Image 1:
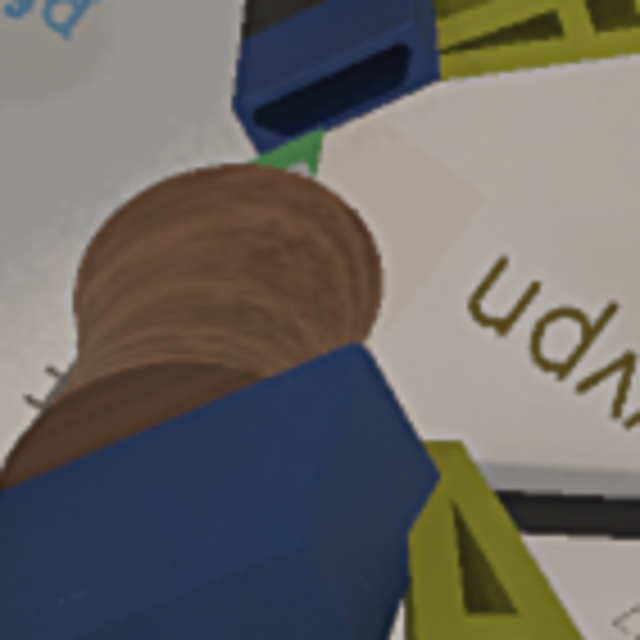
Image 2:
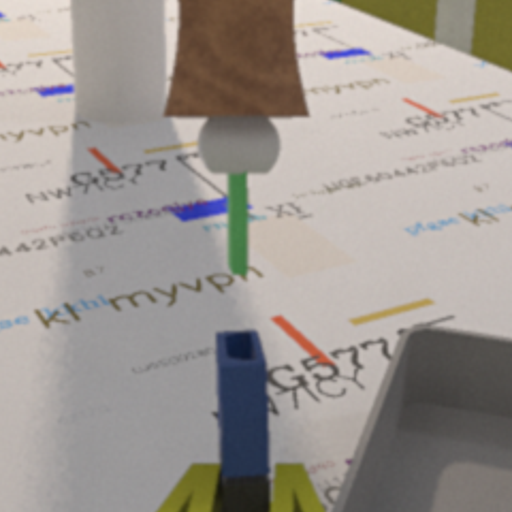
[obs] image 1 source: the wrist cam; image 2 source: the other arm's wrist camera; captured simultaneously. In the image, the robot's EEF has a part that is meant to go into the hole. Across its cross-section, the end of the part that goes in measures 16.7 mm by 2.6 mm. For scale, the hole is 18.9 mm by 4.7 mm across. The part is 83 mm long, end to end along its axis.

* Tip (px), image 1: (258, 169)
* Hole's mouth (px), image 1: (336, 94)
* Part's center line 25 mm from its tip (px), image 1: (228, 287)
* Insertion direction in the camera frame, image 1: [0.03, -0.26, 0.96]
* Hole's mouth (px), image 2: (239, 345)
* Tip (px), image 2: (237, 270)
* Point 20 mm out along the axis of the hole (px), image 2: (235, 224)
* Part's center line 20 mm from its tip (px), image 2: (236, 153)
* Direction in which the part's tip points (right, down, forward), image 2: [0.00, 1.00, 0.01]
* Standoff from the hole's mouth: 10.9 mm
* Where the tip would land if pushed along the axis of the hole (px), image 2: (239, 332)
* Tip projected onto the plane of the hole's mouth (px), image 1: (262, 124)
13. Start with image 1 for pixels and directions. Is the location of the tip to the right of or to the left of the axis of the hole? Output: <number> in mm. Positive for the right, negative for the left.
-7.6
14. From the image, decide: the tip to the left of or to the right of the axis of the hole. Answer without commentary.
Left
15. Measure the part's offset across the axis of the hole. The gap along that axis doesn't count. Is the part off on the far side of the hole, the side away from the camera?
Yes
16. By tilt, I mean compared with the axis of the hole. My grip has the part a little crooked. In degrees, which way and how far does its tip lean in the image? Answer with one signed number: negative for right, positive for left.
-4.0°
